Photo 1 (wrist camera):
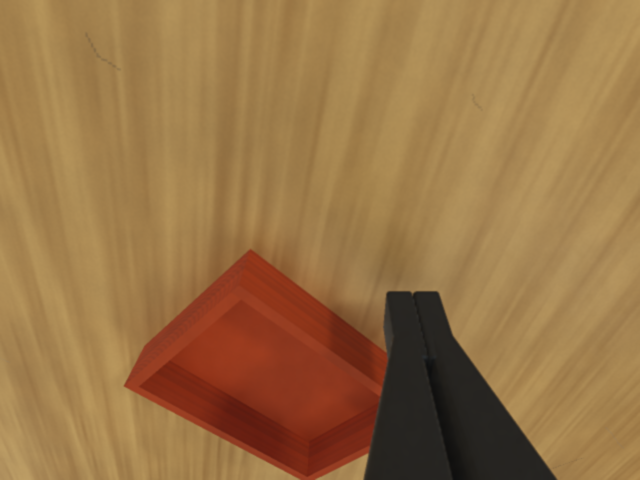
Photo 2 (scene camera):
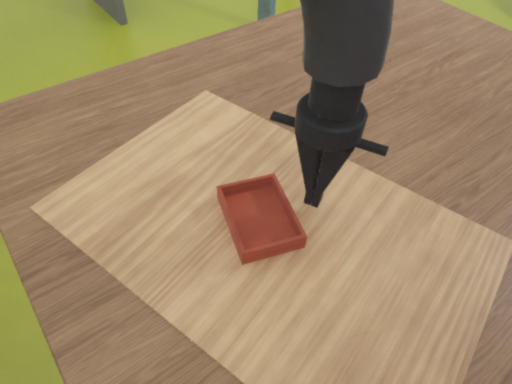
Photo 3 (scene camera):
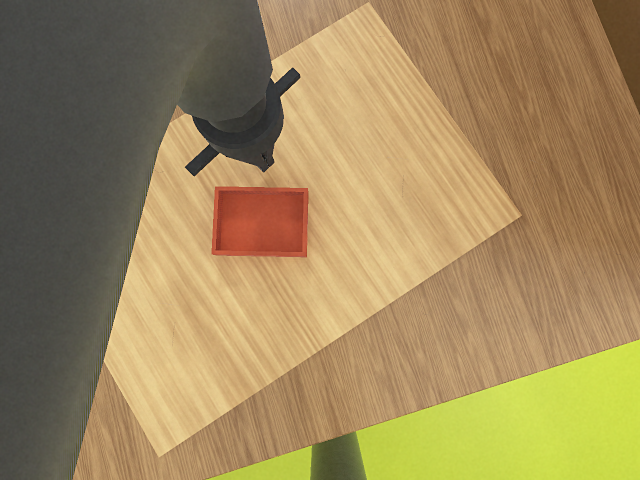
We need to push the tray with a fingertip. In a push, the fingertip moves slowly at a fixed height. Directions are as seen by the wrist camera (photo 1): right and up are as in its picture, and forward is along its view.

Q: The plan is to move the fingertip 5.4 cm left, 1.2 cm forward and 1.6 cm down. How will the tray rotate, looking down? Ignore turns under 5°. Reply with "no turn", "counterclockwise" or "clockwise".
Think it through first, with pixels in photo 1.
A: The push goes from (410, 310) to (251, 349).
In photo 1, it goes mostly left.
The center of mass is at (283, 375). Projected to the push's height, it's at (281, 392).
The push's line passes above the center of mass.
Pushing left, above the center of mass, turns it counterclockwise.
Answer: counterclockwise

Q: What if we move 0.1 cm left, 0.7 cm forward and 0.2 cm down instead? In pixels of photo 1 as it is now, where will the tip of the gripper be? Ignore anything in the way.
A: (403, 312)
